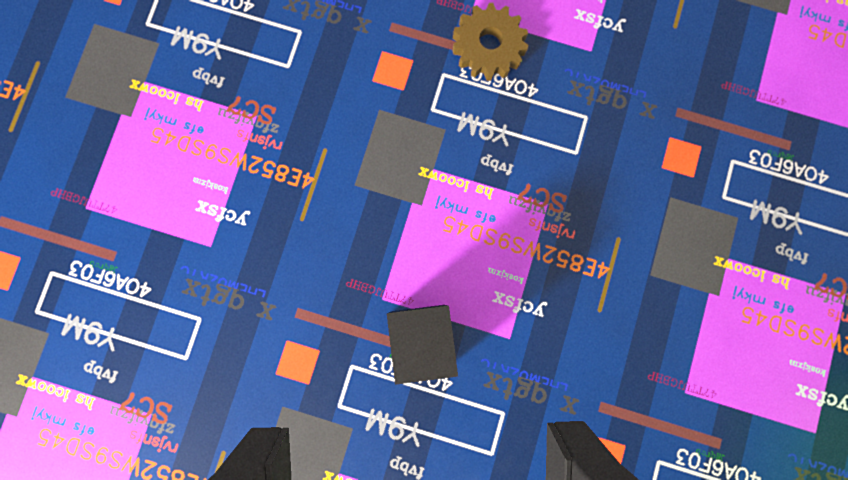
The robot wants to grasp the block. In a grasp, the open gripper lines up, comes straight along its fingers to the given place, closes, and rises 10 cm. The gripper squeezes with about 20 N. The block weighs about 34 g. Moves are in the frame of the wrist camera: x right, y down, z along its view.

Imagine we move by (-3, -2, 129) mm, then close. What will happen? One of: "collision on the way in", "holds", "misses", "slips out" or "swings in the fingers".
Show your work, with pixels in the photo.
Open fingertips: (351, 346) and (479, 344)
Their height above the table: 19 mm
Way in: clear.
The fingers overlap it by 28 mm from their tips.
Width at the pads: 28 mm
Once gripped, the pads press on it head-on.
Weight: about 34 g
Center of mass: (421, 340)
The pads can hold that.
Answer: holds
